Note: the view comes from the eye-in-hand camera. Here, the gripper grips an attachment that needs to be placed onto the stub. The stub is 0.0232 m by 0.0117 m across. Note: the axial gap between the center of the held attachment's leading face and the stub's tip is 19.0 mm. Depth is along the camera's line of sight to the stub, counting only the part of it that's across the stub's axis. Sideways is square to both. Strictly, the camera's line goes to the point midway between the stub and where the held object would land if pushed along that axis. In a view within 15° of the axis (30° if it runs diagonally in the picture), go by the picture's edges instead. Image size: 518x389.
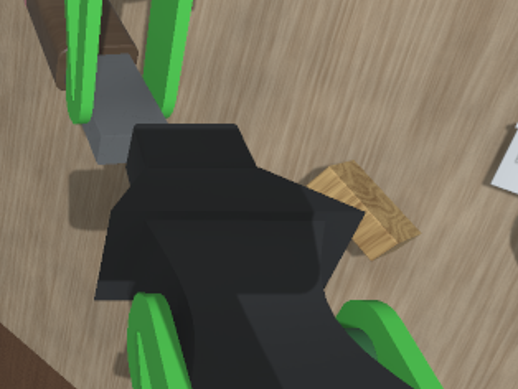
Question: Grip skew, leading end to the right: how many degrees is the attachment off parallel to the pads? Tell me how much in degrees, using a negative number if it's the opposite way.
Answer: 0
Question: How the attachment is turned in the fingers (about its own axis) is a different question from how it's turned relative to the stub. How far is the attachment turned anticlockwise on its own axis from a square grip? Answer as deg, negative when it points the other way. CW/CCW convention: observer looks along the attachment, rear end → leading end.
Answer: 2
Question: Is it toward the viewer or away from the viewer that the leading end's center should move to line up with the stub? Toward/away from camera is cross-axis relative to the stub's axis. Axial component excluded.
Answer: away
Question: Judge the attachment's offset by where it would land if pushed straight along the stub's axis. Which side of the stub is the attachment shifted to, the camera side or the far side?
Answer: The camera side, 10 mm.
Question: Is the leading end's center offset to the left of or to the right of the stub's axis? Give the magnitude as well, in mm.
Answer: right, 12 mm
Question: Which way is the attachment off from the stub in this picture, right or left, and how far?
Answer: Right, 12 mm
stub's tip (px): (134, 148)
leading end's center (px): (179, 147)
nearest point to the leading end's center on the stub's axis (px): (153, 188)
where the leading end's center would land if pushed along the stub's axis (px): (158, 108)
